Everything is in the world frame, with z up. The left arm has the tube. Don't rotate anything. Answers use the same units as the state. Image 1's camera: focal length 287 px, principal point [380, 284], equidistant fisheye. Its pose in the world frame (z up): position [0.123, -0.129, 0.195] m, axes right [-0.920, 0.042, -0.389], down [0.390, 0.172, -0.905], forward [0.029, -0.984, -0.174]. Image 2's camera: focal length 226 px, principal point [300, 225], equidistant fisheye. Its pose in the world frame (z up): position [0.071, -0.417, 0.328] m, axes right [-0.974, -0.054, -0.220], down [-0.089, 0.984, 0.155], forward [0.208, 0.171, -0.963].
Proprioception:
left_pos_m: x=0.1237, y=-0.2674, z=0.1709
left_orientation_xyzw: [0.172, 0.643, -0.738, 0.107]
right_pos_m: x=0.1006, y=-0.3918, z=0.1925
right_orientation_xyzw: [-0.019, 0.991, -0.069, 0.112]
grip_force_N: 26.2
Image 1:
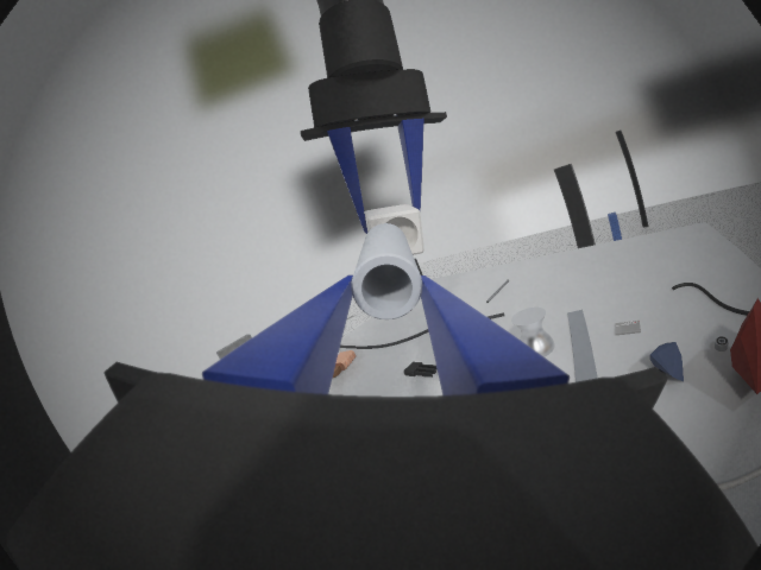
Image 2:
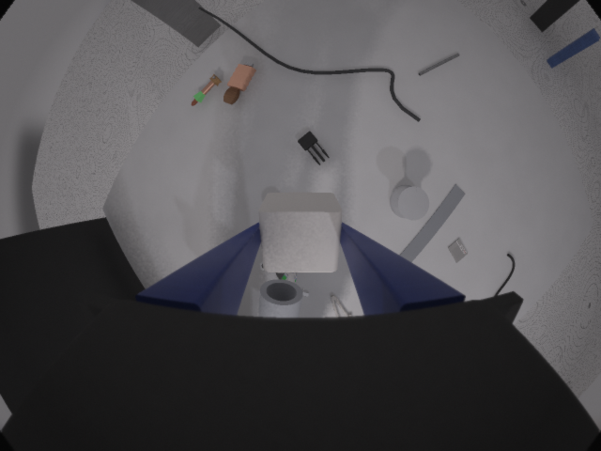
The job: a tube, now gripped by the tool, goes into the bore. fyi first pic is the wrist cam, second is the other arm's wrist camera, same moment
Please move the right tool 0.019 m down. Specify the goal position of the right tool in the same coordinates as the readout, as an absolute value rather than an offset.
x=0.1006, y=-0.3918, z=0.1735
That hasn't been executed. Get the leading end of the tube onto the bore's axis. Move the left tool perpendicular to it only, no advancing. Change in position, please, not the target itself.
x=-0.0151, y=-0.0014, z=-0.0057
